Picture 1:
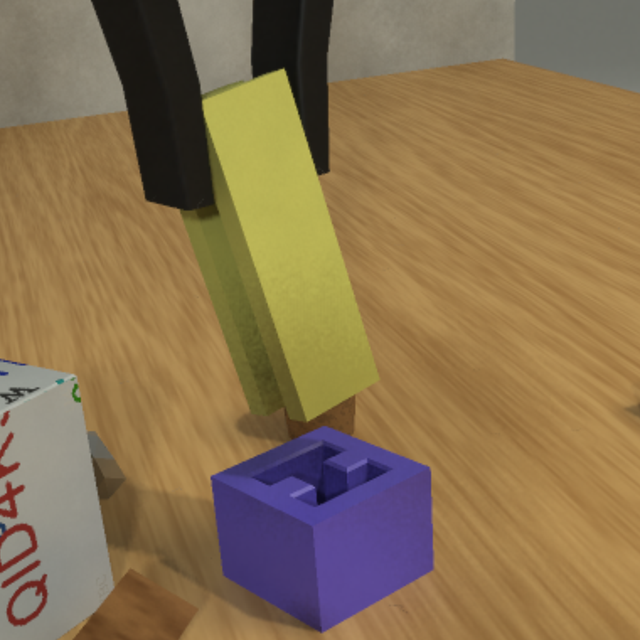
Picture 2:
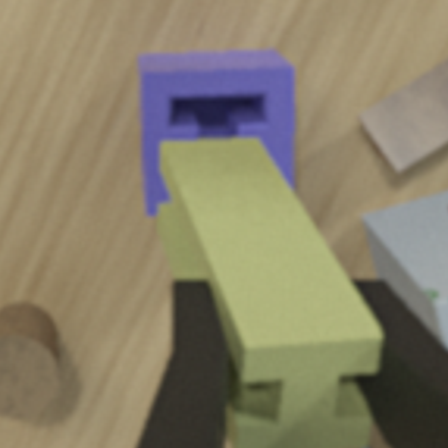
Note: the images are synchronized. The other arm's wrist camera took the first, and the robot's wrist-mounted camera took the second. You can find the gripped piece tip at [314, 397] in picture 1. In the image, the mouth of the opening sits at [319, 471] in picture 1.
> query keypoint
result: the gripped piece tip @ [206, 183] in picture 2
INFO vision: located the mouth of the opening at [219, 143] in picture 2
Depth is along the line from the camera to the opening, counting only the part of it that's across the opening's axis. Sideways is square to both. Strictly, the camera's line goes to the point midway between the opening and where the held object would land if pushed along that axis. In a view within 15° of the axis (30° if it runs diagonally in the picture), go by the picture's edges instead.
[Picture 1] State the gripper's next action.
Tilt the gripped piece's tail end 13 degrees right and 5 degrees toward the camera, pivoting on its tip. Roll it 2 degrees counterclockwise, as seen from its tail end. Shift the gripped piece 8 mm toward the camera. Then guide it straight in.
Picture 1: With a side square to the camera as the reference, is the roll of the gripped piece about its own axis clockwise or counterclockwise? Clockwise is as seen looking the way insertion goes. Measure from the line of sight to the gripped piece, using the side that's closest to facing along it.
counterclockwise
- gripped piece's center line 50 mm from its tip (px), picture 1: [254, 214]
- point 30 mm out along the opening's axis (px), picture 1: [310, 365]
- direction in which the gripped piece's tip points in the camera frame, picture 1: [0.32, 0.88, 0.35]
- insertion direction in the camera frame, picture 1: [0.10, 0.89, 0.45]
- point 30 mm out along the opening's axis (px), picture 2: [234, 173]
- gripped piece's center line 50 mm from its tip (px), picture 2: [261, 298]
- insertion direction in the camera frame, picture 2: [0.00, -0.20, 0.98]
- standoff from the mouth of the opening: 18 mm
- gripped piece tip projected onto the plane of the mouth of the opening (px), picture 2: [199, 164]
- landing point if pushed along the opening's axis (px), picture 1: [319, 458]
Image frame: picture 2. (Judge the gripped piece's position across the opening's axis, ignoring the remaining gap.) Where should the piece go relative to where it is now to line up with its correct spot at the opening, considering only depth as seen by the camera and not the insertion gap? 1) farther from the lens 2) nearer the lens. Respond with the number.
2
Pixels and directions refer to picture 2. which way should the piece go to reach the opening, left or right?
right
